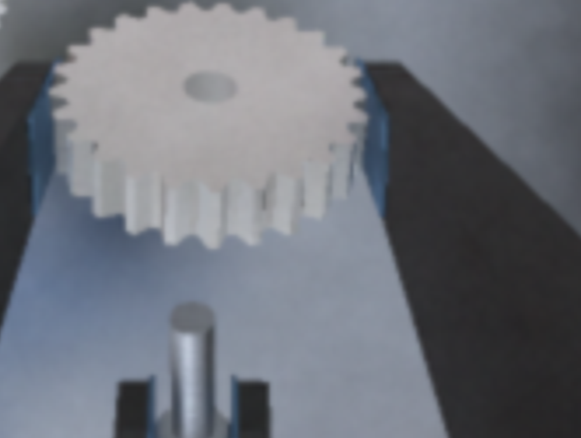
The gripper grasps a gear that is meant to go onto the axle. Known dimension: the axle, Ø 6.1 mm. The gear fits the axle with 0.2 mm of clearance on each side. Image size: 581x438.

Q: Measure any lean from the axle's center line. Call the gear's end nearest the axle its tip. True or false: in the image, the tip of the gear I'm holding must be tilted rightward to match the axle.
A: True
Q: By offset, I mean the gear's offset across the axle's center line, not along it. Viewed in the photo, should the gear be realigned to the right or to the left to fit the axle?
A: Left
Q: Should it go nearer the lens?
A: Yes
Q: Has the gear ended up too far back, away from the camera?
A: Yes
